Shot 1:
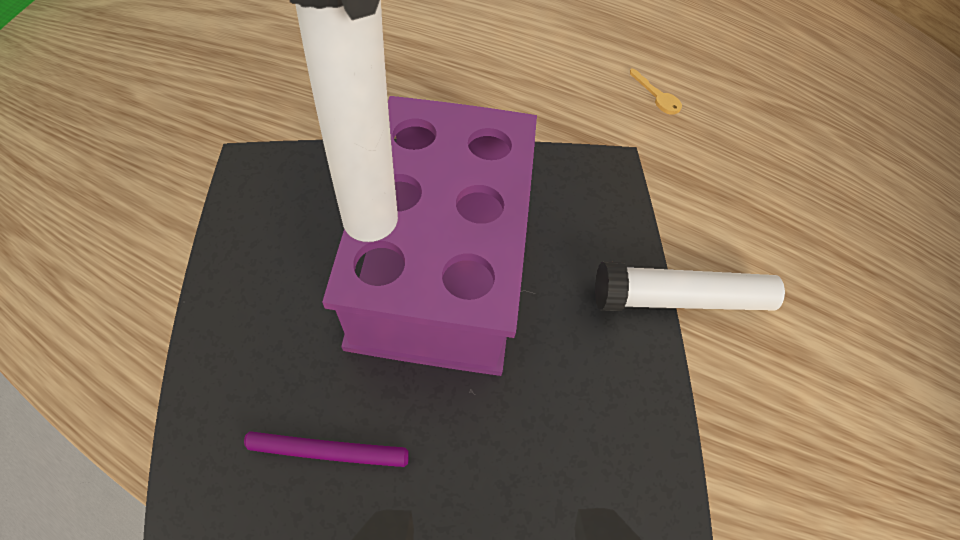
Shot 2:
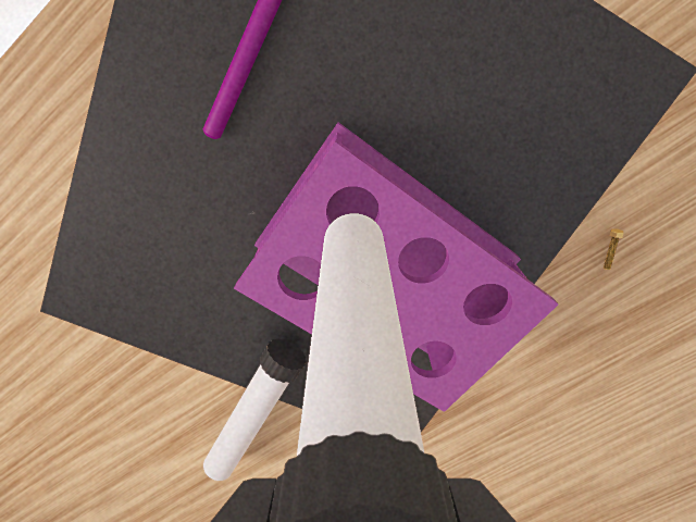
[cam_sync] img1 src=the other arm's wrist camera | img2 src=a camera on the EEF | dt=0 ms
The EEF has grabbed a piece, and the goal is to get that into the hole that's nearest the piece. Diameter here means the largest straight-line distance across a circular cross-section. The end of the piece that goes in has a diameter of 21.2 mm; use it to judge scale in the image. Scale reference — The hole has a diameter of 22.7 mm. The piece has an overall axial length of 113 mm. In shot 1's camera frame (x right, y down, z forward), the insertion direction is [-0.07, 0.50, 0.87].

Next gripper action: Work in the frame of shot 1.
It's lined up and straight, so slide it straight in.
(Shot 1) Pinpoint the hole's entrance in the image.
(379, 262)
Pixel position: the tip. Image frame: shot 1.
(370, 219)
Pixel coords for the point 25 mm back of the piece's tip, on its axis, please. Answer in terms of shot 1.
(363, 178)
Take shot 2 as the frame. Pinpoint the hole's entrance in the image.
(352, 212)
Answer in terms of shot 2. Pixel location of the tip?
(353, 240)
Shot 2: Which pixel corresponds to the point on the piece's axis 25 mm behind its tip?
(354, 271)
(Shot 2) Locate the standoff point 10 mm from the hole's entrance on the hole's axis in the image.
(353, 220)
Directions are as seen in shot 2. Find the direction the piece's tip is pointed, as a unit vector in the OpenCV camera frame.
[0.00, -0.42, 0.91]
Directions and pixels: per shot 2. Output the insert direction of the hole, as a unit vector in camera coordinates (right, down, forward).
[0.00, -0.42, 0.91]
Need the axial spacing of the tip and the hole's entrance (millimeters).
33
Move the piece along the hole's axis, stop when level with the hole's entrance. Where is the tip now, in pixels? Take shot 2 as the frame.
(352, 211)
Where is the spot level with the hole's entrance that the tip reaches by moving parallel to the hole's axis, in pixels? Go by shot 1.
(378, 263)
